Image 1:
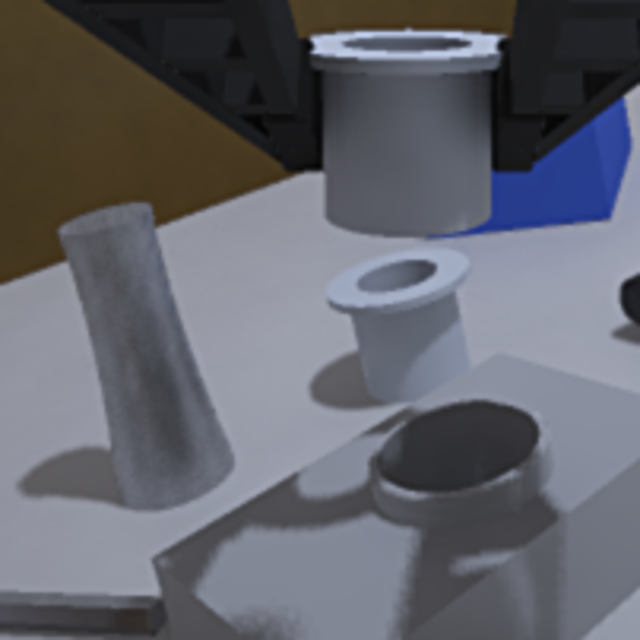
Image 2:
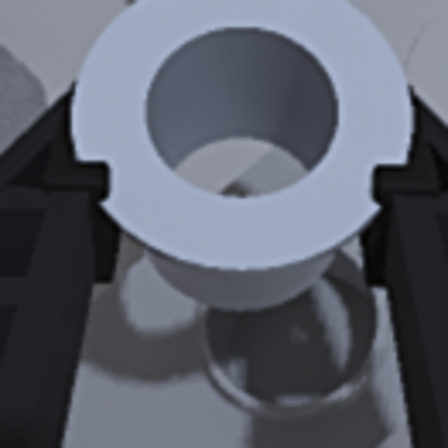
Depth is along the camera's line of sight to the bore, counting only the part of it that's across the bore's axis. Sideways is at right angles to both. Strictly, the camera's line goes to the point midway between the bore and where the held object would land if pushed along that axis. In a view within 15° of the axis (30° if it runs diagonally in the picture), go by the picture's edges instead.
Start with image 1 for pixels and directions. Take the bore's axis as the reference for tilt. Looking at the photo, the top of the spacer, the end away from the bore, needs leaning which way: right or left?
left
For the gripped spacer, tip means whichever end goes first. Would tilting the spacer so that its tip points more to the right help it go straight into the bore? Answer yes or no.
yes
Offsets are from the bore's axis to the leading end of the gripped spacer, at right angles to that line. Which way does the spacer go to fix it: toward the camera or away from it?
Toward the camera, 1.8 mm.
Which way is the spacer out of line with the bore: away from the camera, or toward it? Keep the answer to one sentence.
It is out of line away from the camera.
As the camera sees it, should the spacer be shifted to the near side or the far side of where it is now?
the near side
